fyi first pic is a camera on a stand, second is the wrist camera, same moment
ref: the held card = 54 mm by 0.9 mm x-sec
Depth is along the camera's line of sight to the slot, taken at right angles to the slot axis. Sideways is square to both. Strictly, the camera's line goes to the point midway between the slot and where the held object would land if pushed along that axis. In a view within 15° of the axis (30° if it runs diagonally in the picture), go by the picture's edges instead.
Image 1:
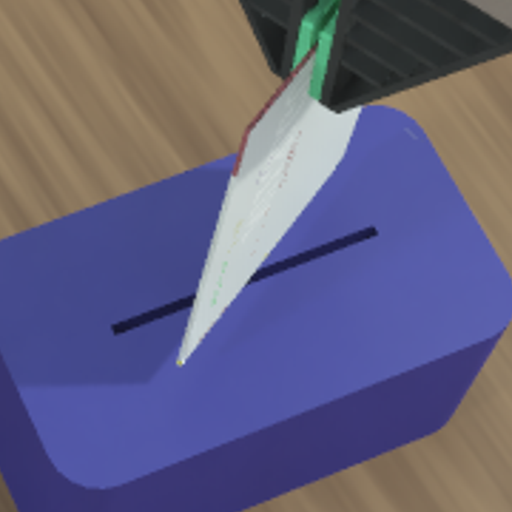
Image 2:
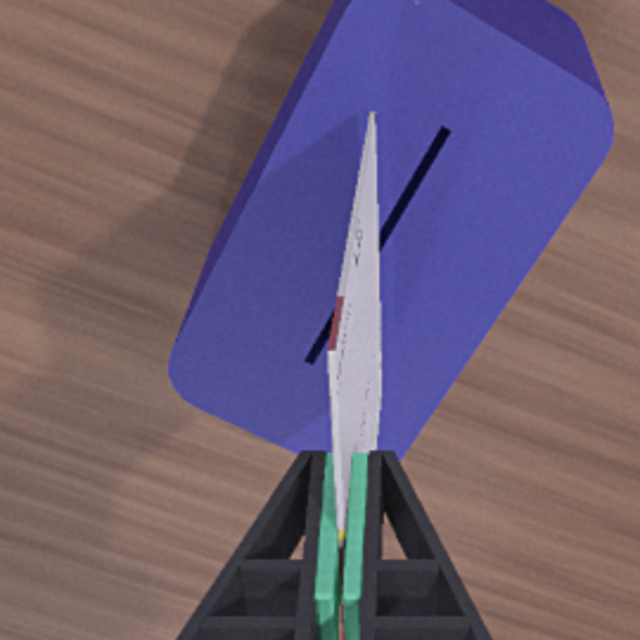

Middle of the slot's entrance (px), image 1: [246, 279]
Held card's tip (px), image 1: [261, 259]
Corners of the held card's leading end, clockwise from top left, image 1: [333, 163], [337, 166], [184, 361], [180, 358]
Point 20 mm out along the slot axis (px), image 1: [261, 233]
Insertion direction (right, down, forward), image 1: [-0.01, 0.49, 0.87]
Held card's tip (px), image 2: [376, 259]
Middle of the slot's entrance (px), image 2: [373, 253]
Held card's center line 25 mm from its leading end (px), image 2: [368, 321]
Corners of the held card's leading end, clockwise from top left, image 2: [370, 120], [375, 120], [381, 381], [377, 381]
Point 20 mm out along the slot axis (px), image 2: [368, 301]
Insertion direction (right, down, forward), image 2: [0.01, -0.57, 0.82]
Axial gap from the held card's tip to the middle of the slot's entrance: 7 mm
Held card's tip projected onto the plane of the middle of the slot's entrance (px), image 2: [377, 244]
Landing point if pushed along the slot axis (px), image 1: [255, 275]

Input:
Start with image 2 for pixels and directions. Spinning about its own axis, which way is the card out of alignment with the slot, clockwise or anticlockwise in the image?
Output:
It's out anticlockwise.

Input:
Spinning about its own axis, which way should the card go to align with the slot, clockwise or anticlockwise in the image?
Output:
It should go clockwise.

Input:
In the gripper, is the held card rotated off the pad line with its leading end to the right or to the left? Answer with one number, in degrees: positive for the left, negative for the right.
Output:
-0.9

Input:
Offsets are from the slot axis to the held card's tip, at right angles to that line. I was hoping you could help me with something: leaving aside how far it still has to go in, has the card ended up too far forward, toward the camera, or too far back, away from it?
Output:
forward

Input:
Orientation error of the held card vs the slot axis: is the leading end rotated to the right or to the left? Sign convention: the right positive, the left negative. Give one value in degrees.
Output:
0.6
